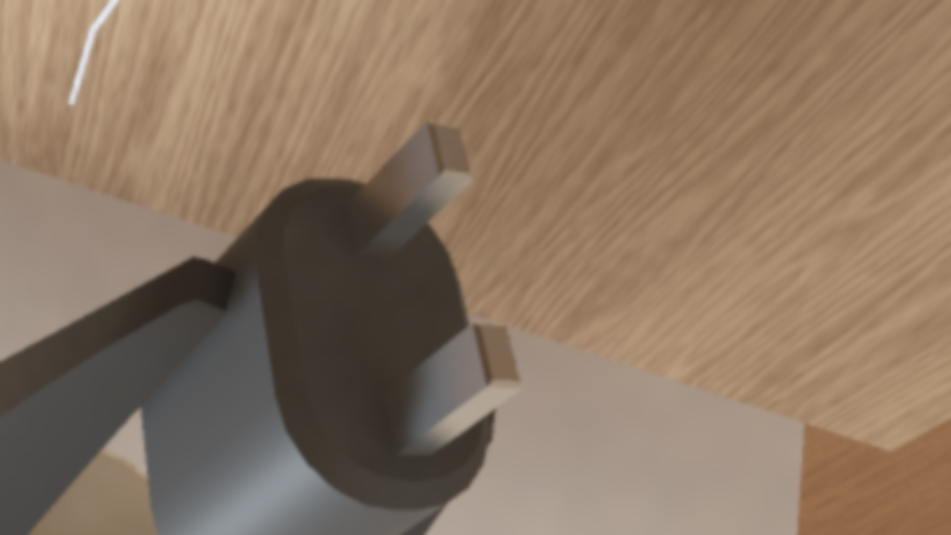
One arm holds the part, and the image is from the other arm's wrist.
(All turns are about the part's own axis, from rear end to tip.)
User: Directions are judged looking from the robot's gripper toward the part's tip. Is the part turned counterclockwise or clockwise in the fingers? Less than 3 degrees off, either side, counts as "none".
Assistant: Clockwise
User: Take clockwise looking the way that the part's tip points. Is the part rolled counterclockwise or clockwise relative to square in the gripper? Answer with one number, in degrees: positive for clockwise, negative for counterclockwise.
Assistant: 21
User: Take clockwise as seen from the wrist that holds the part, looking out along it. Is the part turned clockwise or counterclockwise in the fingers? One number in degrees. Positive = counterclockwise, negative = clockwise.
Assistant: -21
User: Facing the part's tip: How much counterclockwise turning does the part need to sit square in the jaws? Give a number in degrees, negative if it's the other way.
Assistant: -21
